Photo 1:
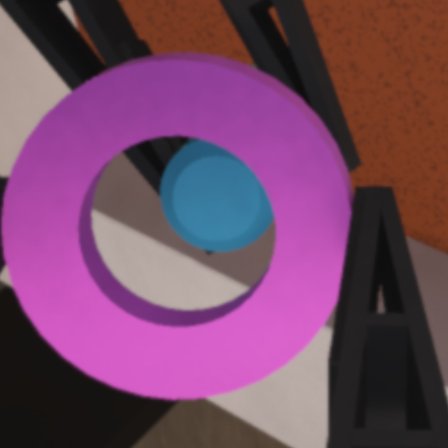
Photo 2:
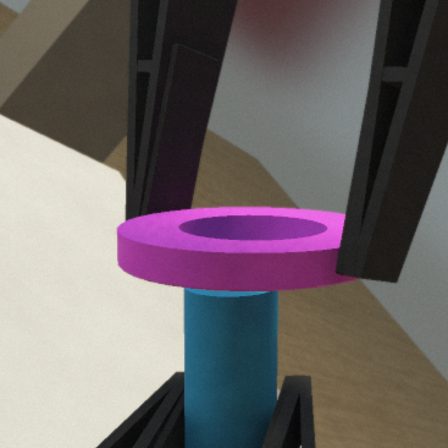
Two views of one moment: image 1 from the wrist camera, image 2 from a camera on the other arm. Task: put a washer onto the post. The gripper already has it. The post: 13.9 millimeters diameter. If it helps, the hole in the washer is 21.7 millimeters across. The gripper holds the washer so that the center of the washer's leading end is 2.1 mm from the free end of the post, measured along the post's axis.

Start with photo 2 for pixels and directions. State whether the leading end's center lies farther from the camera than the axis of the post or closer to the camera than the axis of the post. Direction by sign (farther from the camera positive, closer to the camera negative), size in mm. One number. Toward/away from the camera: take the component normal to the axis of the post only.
-1
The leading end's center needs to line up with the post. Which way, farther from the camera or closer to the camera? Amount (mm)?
farther, 1 mm
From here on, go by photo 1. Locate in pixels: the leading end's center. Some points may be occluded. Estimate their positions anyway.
(187, 218)
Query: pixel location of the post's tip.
(216, 198)
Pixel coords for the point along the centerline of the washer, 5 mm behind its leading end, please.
(177, 232)
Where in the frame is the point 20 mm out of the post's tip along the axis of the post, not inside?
(177, 256)
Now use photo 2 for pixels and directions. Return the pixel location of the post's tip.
(231, 272)
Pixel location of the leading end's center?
(254, 259)
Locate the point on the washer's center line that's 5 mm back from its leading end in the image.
(254, 226)
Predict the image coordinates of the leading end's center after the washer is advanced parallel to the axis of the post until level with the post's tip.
(254, 273)
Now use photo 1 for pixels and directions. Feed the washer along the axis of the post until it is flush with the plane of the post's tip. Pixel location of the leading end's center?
(191, 212)
